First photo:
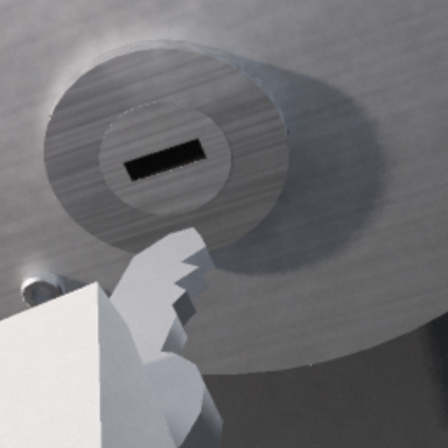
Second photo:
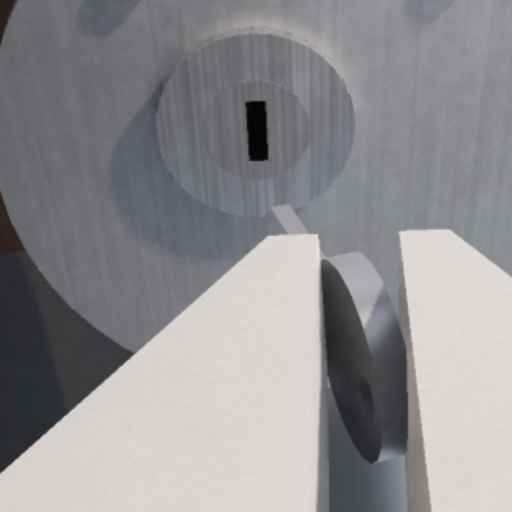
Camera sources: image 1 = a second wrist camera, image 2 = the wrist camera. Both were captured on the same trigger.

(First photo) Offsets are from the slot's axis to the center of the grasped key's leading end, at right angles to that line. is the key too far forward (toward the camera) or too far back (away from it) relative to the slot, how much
too far forward, 2.5 mm

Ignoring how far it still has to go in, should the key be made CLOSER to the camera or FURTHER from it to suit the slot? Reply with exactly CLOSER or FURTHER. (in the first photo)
FURTHER
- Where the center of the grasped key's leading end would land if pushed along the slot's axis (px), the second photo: (266, 155)
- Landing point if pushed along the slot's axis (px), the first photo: (191, 142)
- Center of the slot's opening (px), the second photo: (257, 131)

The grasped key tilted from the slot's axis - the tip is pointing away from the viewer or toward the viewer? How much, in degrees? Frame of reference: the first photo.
6° away
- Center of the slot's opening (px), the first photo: (164, 160)
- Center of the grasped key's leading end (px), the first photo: (185, 240)

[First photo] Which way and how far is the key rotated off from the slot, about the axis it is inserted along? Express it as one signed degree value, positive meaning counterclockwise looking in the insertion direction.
+3°

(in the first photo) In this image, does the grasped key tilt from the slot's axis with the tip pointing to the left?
No
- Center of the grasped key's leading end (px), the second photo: (276, 227)
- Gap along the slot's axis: 17.7 mm
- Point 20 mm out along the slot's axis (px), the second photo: (267, 213)
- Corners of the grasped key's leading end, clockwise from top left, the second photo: (267, 219), (284, 216), (286, 234), (269, 238)
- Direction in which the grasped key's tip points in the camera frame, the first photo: [0.31, -0.47, 0.83]
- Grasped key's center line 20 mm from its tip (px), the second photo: (326, 303)

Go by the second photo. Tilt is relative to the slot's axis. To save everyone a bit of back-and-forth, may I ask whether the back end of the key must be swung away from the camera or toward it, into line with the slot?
Away

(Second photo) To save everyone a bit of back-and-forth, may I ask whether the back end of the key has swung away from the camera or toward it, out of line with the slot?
Toward
